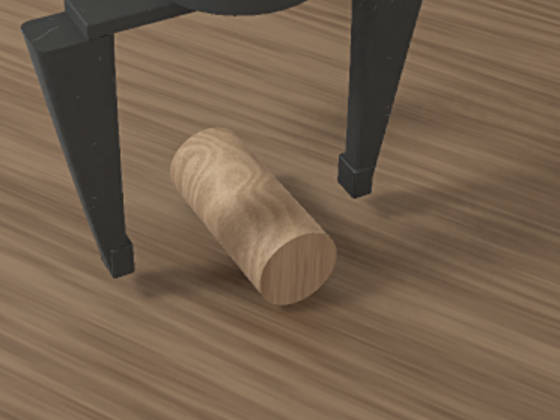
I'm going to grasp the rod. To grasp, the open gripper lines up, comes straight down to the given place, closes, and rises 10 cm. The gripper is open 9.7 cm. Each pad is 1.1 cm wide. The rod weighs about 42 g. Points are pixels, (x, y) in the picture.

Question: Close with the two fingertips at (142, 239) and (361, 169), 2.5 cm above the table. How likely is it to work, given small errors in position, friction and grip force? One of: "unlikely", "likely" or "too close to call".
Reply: too close to call
